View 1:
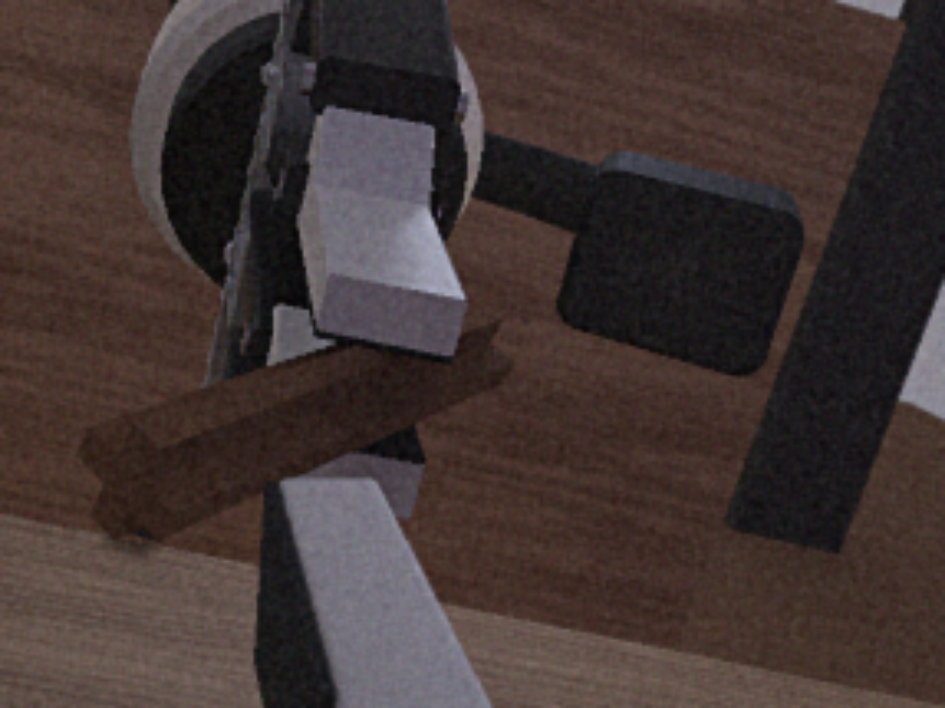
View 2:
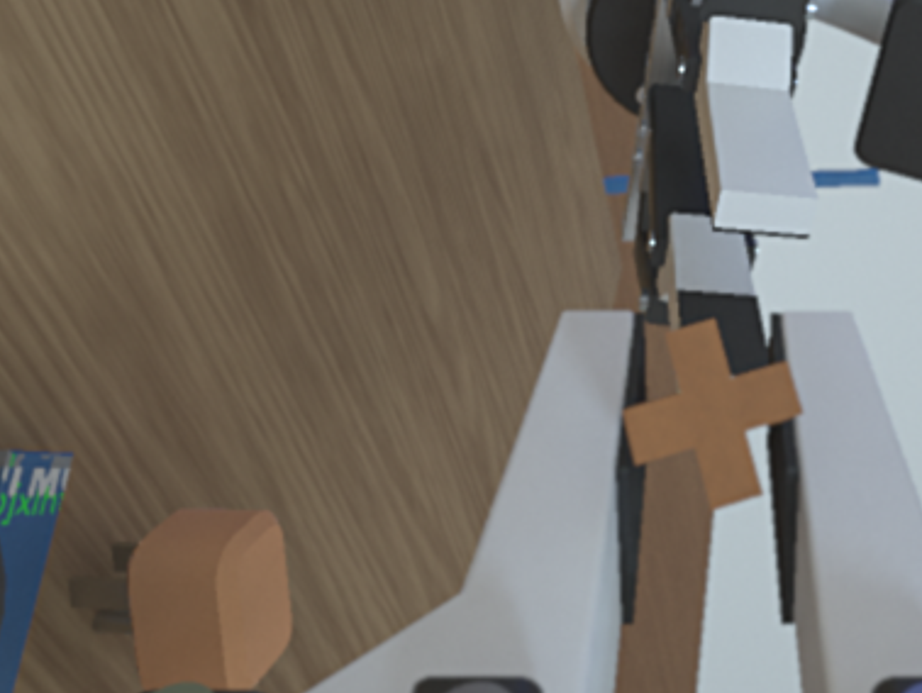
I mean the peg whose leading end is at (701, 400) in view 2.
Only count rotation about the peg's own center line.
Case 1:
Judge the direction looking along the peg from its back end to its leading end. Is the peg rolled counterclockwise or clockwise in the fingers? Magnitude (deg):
15.9° counterclockwise
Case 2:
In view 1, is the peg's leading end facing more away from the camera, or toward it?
toward
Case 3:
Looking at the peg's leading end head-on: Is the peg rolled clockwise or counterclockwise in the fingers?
clockwise
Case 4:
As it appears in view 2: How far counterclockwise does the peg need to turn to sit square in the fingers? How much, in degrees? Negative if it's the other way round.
-15.9
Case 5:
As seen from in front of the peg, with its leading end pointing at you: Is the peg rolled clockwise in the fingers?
yes
